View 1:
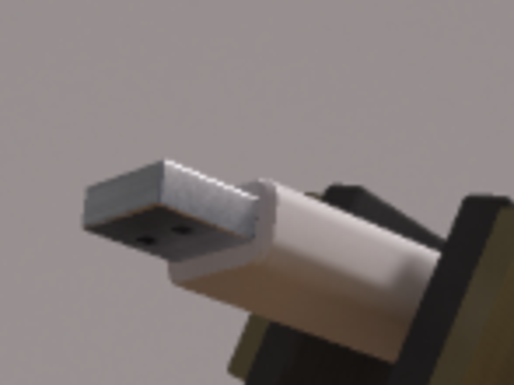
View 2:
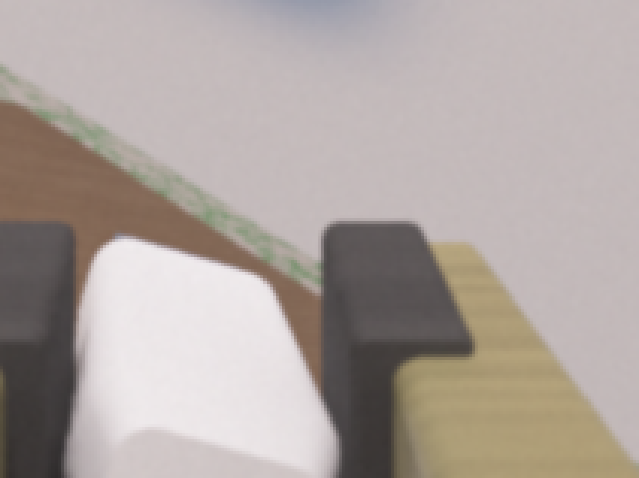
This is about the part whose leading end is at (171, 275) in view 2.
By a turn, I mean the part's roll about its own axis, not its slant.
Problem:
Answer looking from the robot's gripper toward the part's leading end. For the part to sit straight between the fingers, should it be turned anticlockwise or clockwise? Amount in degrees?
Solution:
anticlockwise, 16°
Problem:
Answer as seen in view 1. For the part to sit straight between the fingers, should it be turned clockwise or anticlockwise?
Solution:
clockwise
